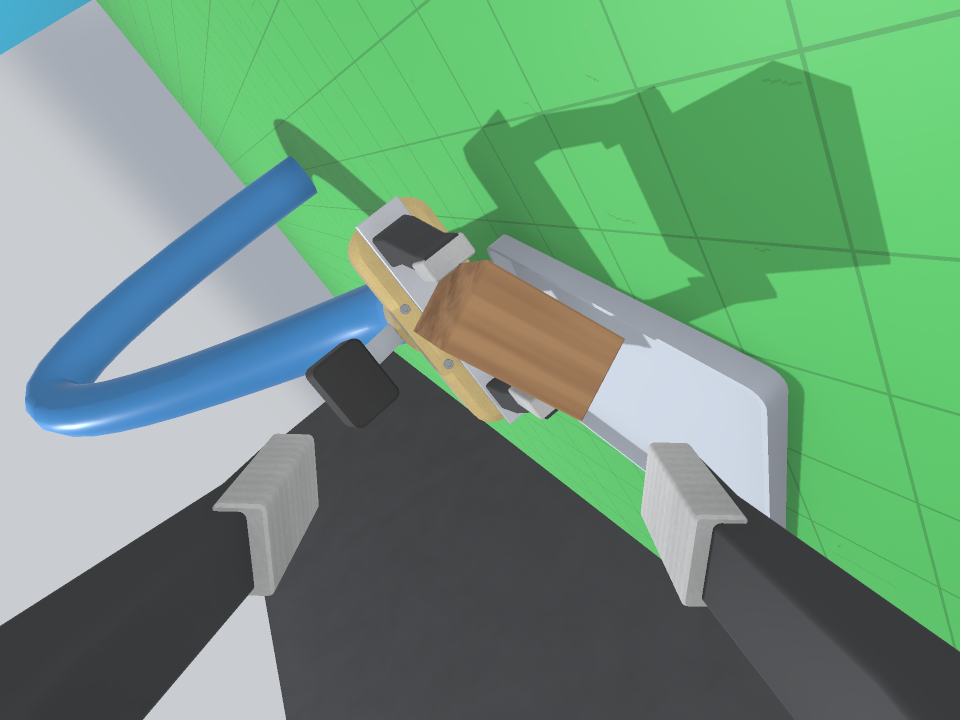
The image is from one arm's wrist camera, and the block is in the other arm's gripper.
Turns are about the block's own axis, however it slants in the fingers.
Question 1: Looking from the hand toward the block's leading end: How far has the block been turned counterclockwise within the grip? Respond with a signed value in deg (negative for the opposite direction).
-24
